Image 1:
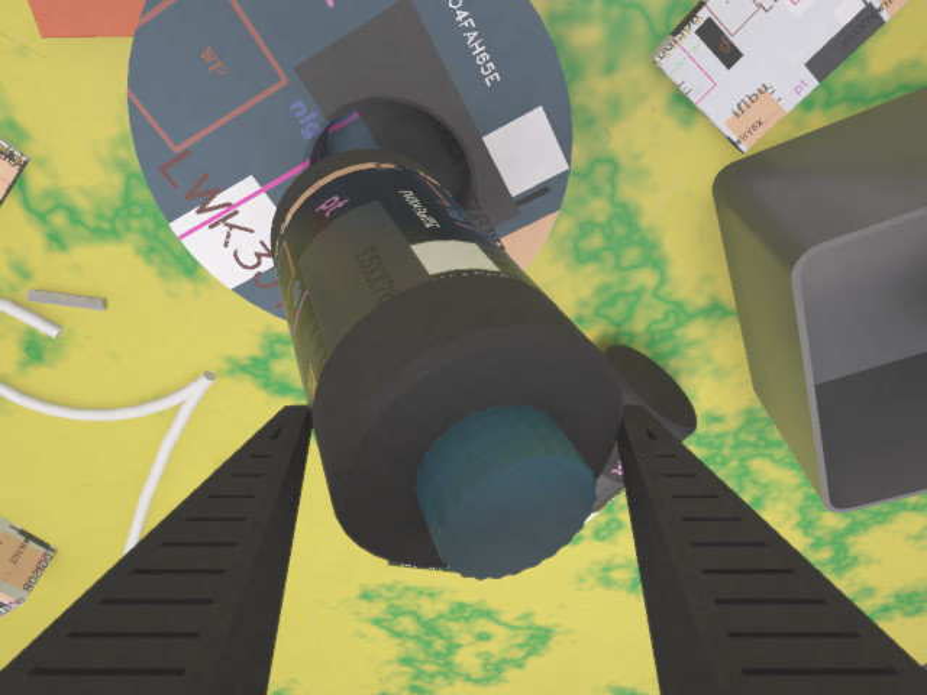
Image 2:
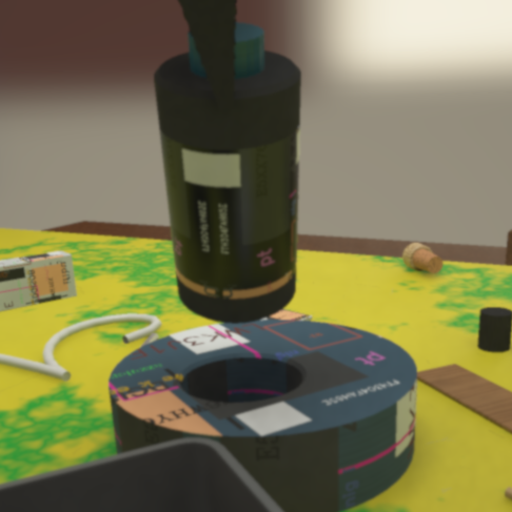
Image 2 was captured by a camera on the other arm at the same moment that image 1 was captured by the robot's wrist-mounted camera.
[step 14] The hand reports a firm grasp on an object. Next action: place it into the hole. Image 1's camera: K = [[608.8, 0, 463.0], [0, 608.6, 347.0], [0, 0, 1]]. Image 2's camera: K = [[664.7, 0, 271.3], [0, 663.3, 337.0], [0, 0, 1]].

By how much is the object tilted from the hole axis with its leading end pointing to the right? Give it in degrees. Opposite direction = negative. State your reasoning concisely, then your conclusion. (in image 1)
Leading end at [364, 238]
50 mm back along its center line: [411, 324]
If it were straight, that would be at [334, 334]
The difference has a component of 71.2 px to the right
At about 4.45 px/mm, that's 71.2 / 4.45 = 16.0 mm
Its back end leans asin(16.0 / 50) = 19° that way, so its leading end points to the left
So: -19
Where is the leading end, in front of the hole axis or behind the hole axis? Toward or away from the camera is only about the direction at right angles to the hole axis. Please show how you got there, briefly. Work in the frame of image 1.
Image 1: leading end at [364, 238], hole at [389, 188]
Image 2: leading end at [237, 290], hole at [242, 375]
Let g be the gap along the axis, d the offset away from image 1's camera, and s the offset to the right in image 1
s ≈ -3.3 mm
In image 1 it looks 15.9 mm out along the axis: 0.37 g + 0.93 d + 0.02 s = 15.9
In image 2 it looks 38.5 mm out along the axis: 0.93 g + 0.13 d - 0.36 s = 38.5
Solving: g = 39.9 mm, d = 1.3 mm
So: Behind
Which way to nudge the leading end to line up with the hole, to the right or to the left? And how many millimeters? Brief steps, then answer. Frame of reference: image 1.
Leading end at [364, 238], hole at [389, 188]
Gap along the axis ≈ 40.2 mm
Pushed straight in, it lands at [379, 188]
Its miss has a component of 9.6 px to the left
Scale that way ≈ 2.95 px/mm
Offset = 9.6 / 2.95 = 3.3 mm
So: 3.3 mm right
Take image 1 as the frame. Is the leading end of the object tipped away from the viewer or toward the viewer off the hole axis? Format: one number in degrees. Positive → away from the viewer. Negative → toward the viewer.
8
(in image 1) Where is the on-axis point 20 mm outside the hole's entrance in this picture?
[383, 211]
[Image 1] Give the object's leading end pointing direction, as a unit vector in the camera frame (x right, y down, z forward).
[-0.34, -0.53, 0.77]
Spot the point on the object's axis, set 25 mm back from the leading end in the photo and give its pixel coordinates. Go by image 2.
[235, 242]
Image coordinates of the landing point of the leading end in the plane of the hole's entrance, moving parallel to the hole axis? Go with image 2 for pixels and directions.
[241, 372]
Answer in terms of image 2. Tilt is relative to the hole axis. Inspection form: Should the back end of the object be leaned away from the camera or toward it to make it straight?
The back end should be leaned 20° away from the camera.
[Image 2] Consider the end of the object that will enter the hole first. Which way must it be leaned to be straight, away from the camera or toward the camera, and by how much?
Toward the camera, 20°
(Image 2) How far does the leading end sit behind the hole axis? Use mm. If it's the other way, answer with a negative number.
3.5
